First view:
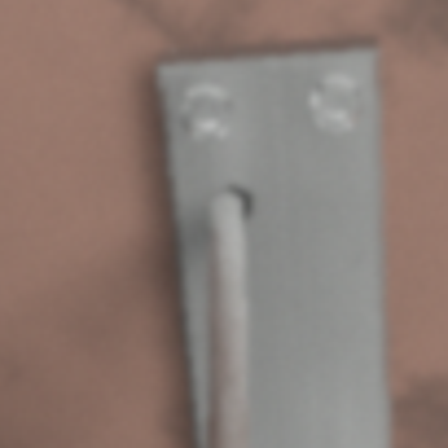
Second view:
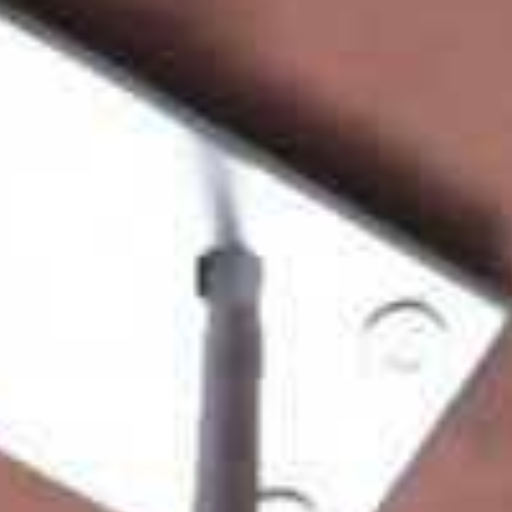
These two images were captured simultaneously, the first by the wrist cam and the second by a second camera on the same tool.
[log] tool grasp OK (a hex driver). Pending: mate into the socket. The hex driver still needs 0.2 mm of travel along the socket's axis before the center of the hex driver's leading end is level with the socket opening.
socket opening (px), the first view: x=233, y=205
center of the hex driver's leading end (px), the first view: x=226, y=205
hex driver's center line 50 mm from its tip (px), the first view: x=227, y=402
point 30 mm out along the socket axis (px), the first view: x=234, y=309
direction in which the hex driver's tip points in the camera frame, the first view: [-0.01, -0.61, 0.79]
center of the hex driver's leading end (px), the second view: x=236, y=267
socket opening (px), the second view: x=228, y=277
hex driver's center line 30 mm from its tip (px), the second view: x=227, y=473
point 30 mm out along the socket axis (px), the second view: x=226, y=487
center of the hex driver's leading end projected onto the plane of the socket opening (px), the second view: x=236, y=266
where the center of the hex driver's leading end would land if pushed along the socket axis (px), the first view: x=226, y=205
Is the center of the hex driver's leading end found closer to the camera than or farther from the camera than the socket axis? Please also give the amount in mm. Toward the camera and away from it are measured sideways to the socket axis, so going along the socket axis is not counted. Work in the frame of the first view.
0 mm
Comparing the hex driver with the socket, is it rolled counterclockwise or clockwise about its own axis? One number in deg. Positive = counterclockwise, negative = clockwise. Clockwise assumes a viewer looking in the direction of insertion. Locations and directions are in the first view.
-5
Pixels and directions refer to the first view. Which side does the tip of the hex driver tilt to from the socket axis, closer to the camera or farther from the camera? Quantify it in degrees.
closer, 1°
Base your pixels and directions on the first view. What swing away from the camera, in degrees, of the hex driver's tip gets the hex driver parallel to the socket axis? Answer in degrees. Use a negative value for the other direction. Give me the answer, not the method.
1
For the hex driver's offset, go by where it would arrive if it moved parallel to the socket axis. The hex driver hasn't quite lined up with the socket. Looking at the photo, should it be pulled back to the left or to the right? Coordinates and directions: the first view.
It should be pulled back to the right.
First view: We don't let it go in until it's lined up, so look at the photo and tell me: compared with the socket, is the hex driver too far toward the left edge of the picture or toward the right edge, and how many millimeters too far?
Toward the left edge, 1 mm
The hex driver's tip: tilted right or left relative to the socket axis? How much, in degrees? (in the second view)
right, 1°
